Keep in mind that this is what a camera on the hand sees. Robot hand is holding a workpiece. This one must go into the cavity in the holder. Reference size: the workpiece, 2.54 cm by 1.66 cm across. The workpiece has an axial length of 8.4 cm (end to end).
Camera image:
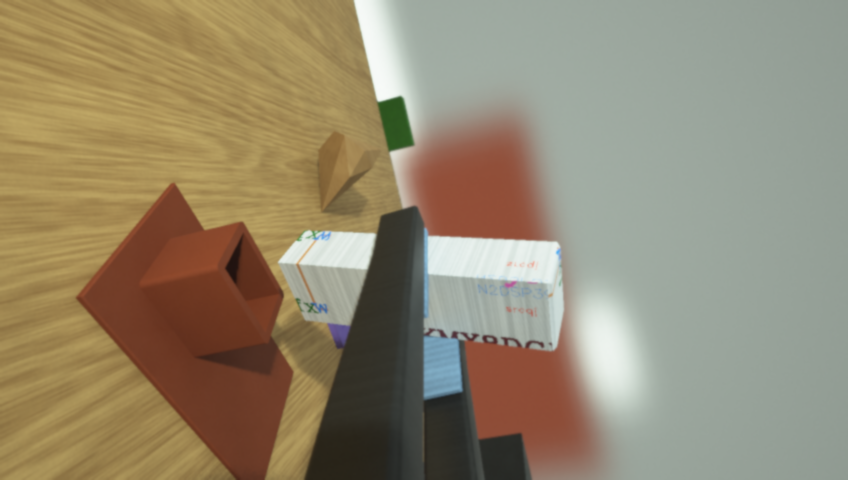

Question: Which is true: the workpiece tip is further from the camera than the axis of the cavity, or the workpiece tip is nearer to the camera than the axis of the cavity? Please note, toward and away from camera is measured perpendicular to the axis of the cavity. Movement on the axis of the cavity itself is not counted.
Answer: further
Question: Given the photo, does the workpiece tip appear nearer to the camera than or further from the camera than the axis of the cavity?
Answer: further
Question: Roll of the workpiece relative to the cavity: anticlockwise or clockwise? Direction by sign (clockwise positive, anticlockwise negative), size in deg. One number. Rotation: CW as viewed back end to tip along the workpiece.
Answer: 0
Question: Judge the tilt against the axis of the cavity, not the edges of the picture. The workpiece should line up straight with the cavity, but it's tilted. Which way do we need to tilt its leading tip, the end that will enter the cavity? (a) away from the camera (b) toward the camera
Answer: b
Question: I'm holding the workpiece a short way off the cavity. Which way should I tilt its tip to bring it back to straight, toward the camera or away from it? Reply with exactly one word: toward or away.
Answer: toward
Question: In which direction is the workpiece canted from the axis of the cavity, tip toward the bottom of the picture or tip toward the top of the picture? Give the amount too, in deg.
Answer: 14 degrees up
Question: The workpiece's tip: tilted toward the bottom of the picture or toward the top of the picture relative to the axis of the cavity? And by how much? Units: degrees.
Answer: 14 degrees up
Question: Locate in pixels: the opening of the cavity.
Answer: [254, 282]
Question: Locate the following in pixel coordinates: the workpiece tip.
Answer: [302, 275]
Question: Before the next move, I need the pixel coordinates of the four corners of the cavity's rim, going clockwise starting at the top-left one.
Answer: [243, 232], [279, 293], [265, 332], [224, 268]
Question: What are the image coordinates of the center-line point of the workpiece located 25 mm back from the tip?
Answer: [368, 281]
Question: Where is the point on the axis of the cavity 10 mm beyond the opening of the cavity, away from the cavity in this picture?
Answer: [282, 276]
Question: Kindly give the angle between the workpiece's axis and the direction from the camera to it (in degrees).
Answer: 55
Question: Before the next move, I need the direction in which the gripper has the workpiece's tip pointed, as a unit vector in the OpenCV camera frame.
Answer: [-0.92, -0.05, 0.38]
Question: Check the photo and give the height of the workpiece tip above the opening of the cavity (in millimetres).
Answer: 14.1
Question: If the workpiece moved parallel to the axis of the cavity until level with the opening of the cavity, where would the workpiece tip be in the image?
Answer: [264, 283]
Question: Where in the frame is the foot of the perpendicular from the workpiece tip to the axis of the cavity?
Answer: [294, 273]
